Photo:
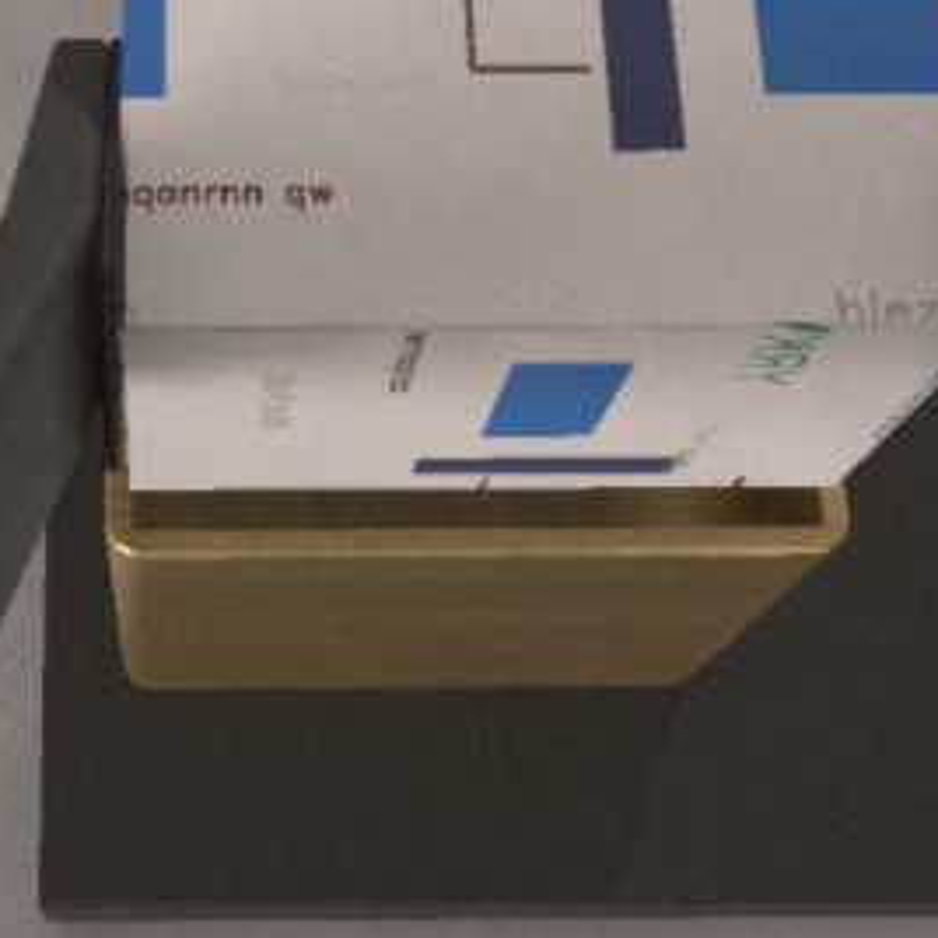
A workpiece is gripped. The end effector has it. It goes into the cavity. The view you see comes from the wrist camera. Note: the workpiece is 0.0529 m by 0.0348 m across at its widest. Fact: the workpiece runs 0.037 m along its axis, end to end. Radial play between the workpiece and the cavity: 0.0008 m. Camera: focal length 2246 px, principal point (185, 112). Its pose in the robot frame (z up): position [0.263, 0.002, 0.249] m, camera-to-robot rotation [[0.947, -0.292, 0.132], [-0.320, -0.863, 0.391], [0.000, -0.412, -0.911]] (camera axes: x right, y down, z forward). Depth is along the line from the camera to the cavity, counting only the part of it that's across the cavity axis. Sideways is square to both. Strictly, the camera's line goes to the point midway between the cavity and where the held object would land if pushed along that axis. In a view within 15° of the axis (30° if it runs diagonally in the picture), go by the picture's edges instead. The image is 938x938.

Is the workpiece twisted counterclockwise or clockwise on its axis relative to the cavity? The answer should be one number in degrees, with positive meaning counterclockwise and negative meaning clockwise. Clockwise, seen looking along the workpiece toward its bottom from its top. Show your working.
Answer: Across its bottom, its midline runs from (131, 272) to (804, 270)
Matched to the cavity, that would run from (131, 272) to (804, 270)
So it's rolled about 0°
Answer: 0
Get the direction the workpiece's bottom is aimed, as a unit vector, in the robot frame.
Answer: [-0.01, 0.00, -1.00]
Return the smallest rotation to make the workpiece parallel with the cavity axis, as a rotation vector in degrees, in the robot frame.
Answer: [0, 0, 0]
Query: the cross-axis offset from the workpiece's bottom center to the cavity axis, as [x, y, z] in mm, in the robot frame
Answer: [0.6, -0.3, 0.0]
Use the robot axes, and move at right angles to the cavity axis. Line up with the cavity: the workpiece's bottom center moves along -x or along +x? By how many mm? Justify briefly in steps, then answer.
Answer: Move right ≈ 0.6 mm, along [0.78, -0.63, 0.00]
Move farther from the camera ≈ 0.1 mm, along [0.63, 0.78, 0.00]
x: 0.6 × 0.78 + 0.1 × 0.63 = 0.5 mm
Answer: +x, 0.5 mm
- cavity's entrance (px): (464, 308)
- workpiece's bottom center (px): (468, 271)
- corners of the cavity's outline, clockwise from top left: (132, 108), (772, 104), (824, 526), (130, 530)
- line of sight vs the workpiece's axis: 21°
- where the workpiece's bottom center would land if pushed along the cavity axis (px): (456, 307)
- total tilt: 0°
